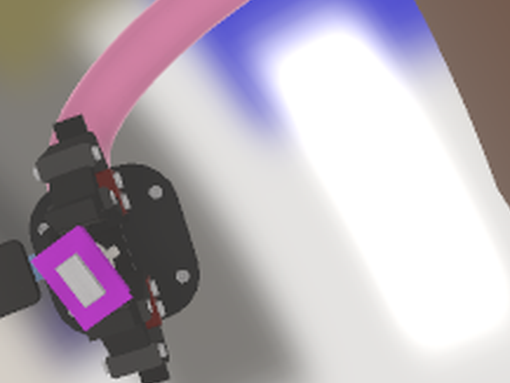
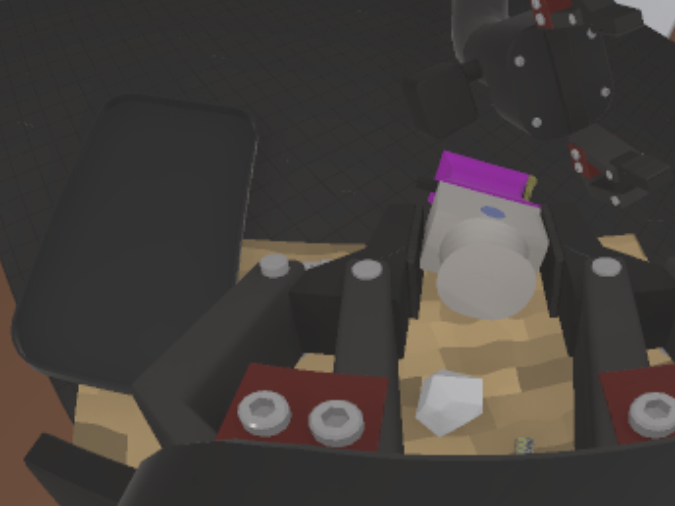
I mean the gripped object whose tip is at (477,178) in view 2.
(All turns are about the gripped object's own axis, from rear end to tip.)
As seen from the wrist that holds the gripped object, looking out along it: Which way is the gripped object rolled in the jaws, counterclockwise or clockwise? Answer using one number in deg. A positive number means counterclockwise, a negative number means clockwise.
-17

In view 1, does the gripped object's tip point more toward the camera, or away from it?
toward

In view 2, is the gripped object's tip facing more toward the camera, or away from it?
away
